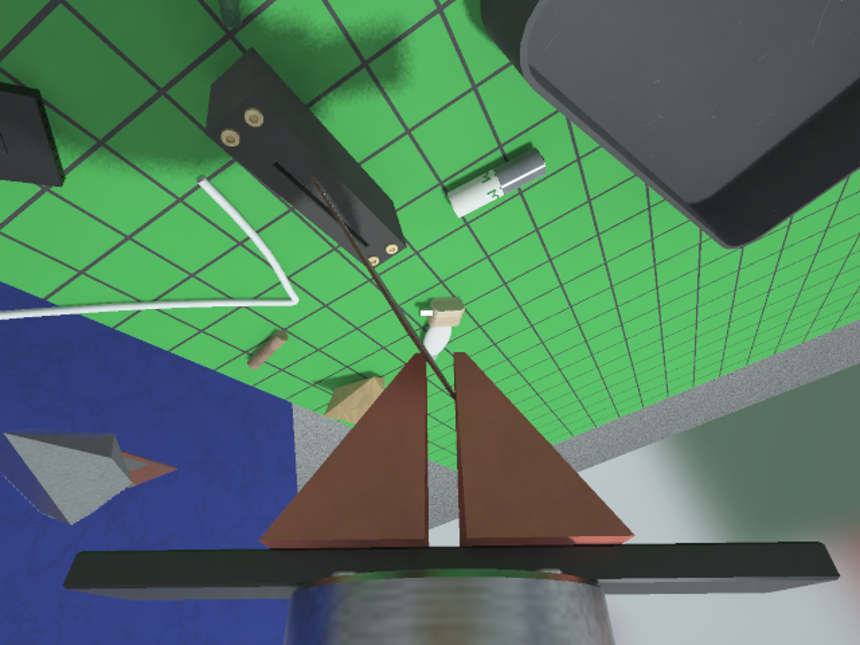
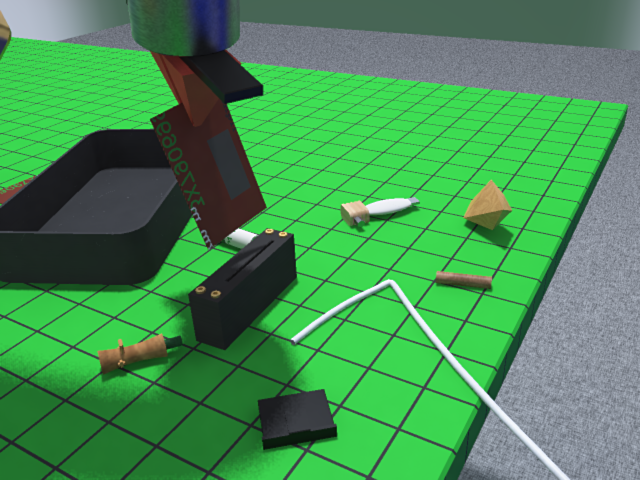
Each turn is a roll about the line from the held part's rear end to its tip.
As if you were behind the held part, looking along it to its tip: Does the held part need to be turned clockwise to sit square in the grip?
Yes
